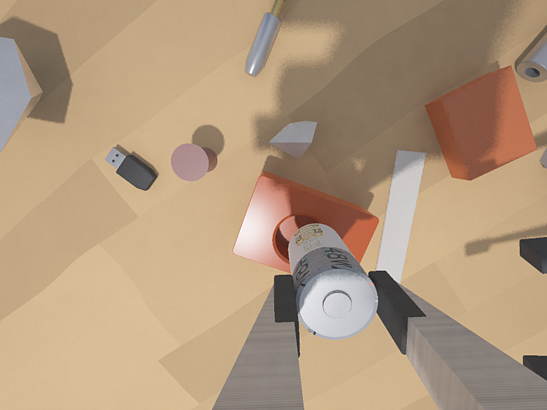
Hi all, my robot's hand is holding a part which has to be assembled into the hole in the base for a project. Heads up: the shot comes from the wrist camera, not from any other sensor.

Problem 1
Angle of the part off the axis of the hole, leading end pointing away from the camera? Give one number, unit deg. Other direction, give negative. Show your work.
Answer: If it were straight, the part would be seen about 22° from end-on
It's seen about 22° from end-on
Its tail end leans 22 - 22 = 0°
=> 0

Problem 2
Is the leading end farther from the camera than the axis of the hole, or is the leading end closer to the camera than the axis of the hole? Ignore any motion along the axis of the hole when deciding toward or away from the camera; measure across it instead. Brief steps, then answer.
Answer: Leading end at [315, 249], hole at [300, 240]
Gap along the axis ≈ 16.5 mm
Pushed straight in, it lands at [311, 240]
Its miss has a component of 3.7 px farther from the camera
Scale that way ≈ 1.42 px/mm
Offset = 3.7 / 1.42 = 2.6 mm
=> Farther

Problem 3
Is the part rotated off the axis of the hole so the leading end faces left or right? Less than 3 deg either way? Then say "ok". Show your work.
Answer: Leading end at [315, 249]
50 mm back along its center line: [331, 290]
If it were straight, that would be at [331, 290]
The difference has a component of 0.1 px right
At about 2.31 px/mm, that's 0.1 / 2.31 = 0.0 mm
Its tail end leans asin(0.0 / 50) = 0° that way
=> ok

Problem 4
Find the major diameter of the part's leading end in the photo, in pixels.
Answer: 54 px

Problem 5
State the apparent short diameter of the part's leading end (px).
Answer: 50 px

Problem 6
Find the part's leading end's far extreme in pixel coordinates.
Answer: [322, 272]

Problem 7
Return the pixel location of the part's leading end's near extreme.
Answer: [307, 224]

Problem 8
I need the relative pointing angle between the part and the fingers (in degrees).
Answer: 0 deg

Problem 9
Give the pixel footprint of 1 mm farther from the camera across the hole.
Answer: 1.4

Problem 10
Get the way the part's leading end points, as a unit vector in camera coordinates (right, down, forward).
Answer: [0.01, -0.20, 0.98]
